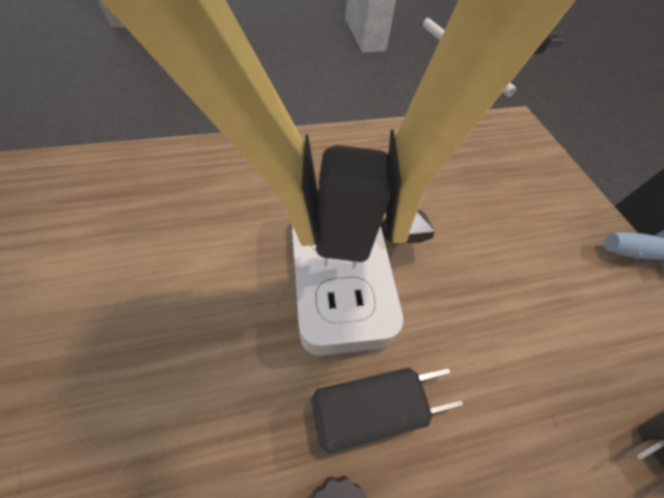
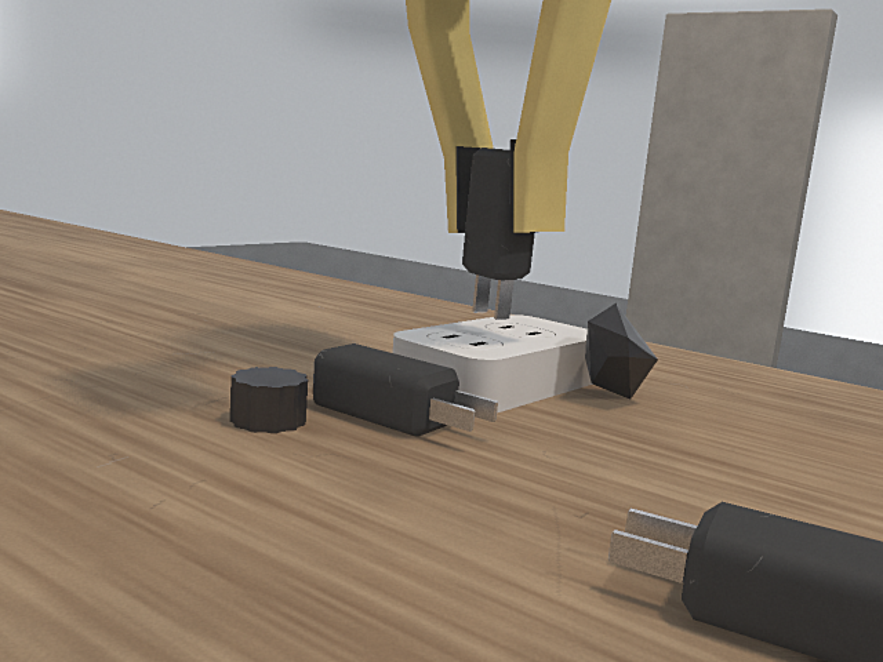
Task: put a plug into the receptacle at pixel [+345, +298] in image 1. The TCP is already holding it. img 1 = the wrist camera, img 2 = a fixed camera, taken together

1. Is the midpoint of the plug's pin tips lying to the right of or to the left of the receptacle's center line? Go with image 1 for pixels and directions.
Left
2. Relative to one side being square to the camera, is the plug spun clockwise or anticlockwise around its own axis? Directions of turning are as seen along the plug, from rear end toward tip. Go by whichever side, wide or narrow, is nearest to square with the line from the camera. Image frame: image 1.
Anticlockwise
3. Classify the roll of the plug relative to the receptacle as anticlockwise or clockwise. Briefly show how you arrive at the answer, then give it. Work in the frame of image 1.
Across its tip, its midline runs from (324, 260) to (355, 263)
Matched to the receptacle, that would run from (324, 263) to (354, 260)
So it's rolled about 13° clockwise
=> Clockwise
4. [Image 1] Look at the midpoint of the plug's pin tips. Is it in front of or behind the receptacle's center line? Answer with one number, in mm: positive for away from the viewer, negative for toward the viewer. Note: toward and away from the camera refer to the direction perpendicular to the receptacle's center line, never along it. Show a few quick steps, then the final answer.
Image 1: tip at (339, 262), receptacle at (345, 298)
Image 2: tip at (490, 315), receptacle at (464, 340)
Let g be the gap along the axis, d the offset away from image 1's camera, and s the offset to the right in image 1
s ≈ -5.8 mm
In image 1 it looks 15.8 mm out along the axis: 0.39 g + 0.92 d + 0.05 s = 15.8
In image 2 it looks 9.8 mm out along the axis: 0.98 g + 0.12 d - 0.18 s = 9.8
Solving: g = 7.2 mm, d = 14.5 mm
=> 14.5
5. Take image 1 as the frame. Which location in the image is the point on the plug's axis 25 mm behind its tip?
(345, 231)
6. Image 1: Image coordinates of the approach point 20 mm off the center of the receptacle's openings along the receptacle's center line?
(350, 279)
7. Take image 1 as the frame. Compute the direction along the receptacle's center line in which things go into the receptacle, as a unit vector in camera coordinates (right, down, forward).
[-0.06, 0.53, 0.85]
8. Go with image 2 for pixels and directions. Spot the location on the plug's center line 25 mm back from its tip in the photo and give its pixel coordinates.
(497, 249)
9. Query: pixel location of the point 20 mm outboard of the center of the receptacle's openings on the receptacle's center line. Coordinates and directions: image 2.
(469, 285)
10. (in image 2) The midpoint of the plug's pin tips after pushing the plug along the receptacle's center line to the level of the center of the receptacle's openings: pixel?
(488, 334)
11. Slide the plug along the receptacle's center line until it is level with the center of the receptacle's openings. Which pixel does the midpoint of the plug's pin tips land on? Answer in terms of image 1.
(338, 269)
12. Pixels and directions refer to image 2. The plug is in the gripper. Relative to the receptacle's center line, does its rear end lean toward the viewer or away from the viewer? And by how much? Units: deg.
1° toward
